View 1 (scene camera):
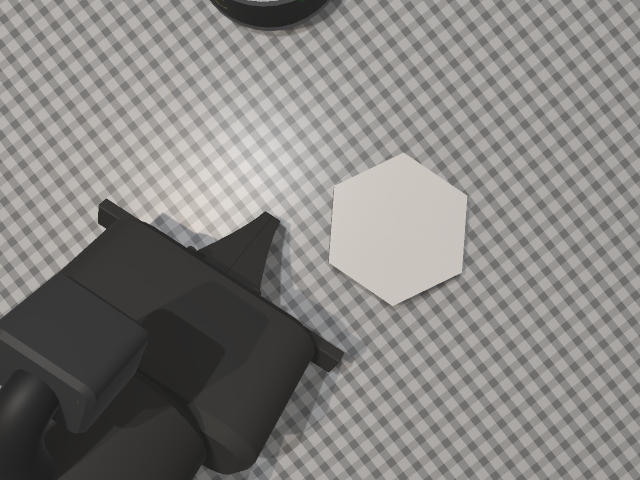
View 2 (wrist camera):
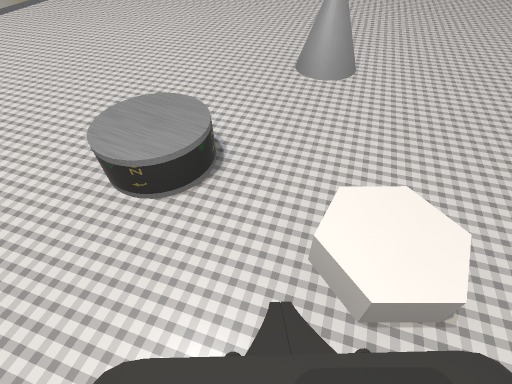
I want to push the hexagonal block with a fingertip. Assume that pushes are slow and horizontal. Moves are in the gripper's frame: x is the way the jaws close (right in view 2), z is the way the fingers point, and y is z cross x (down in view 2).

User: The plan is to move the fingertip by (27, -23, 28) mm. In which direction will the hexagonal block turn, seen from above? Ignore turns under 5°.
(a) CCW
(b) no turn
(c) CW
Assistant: c

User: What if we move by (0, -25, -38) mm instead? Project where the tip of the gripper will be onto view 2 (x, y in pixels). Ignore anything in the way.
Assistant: (289, 300)
